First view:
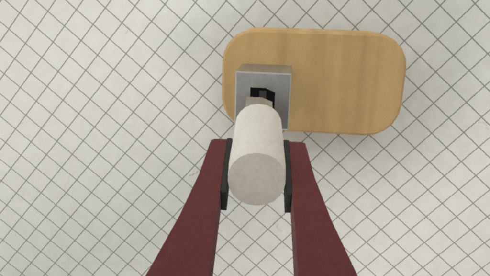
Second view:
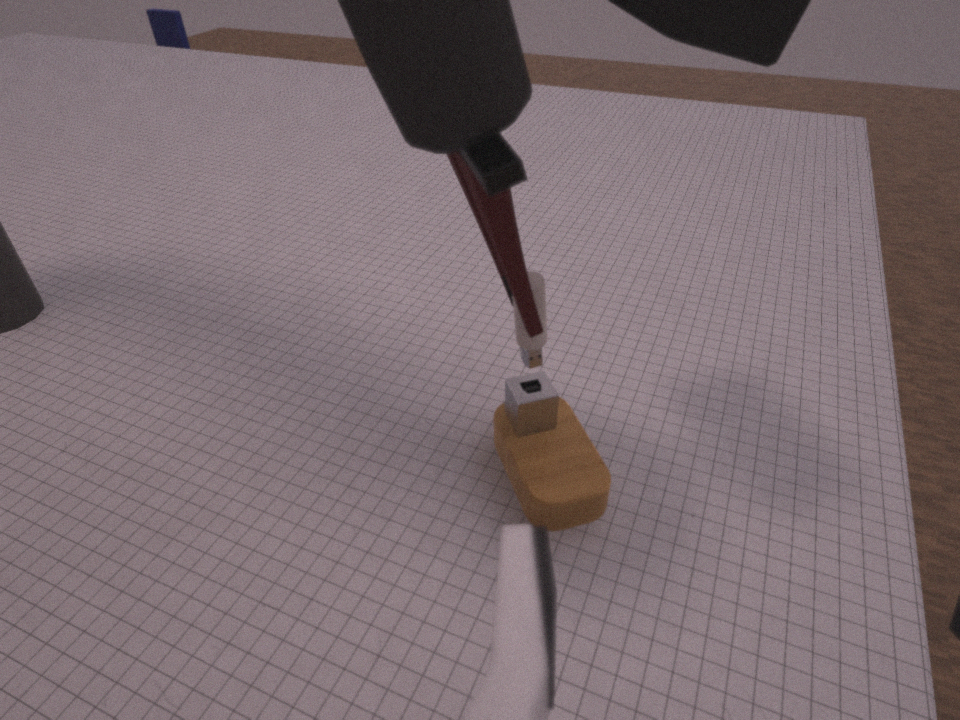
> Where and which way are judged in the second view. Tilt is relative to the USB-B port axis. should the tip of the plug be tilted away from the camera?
no
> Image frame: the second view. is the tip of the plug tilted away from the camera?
yes
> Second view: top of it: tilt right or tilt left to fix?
right
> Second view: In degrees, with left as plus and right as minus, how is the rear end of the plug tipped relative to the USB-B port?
+4°
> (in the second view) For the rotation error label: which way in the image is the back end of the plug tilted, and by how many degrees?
Left, 4°
